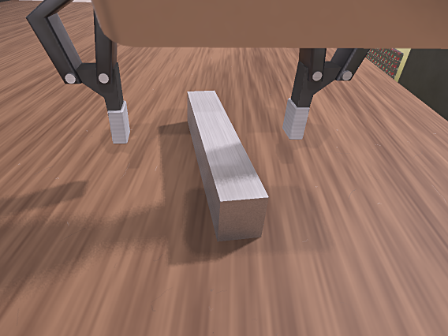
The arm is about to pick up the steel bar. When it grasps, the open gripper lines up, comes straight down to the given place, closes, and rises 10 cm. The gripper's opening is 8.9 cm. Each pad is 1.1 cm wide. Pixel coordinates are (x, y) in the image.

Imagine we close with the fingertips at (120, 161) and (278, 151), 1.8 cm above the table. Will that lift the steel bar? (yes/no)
yes
